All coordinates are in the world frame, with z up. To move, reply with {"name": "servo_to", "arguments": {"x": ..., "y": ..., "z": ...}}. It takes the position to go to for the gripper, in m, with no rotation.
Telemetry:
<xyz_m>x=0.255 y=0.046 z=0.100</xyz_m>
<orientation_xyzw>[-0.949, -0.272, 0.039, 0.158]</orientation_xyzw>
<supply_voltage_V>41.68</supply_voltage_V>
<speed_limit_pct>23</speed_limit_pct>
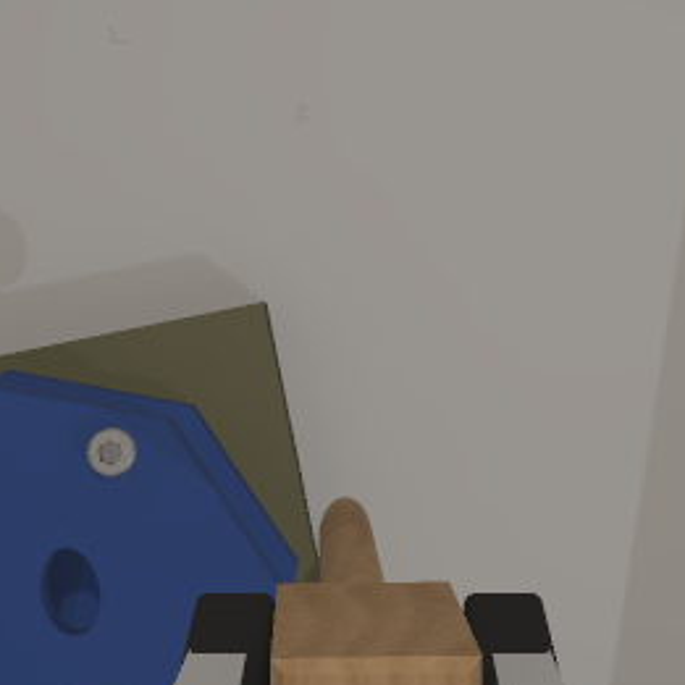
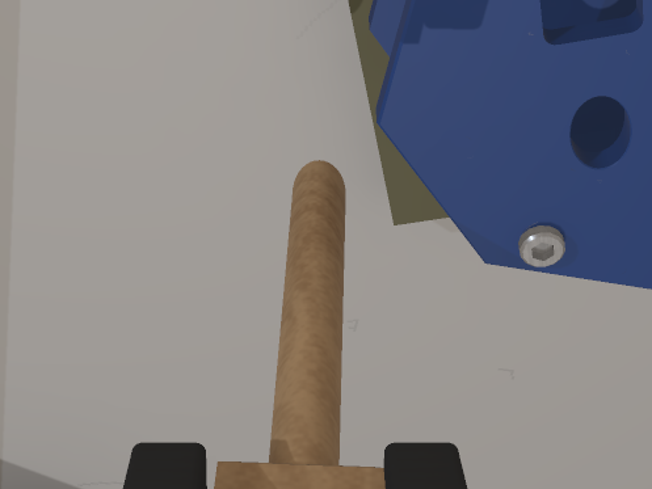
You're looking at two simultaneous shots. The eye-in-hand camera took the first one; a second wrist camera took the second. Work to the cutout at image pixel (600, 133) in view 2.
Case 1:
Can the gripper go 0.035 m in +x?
{"name": "servo_to", "arguments": {"x": 0.290, "y": 0.046, "z": 0.100}}
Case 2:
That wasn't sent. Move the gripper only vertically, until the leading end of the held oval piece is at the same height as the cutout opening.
{"name": "servo_to", "arguments": {"x": 0.255, "y": 0.046, "z": 0.096}}
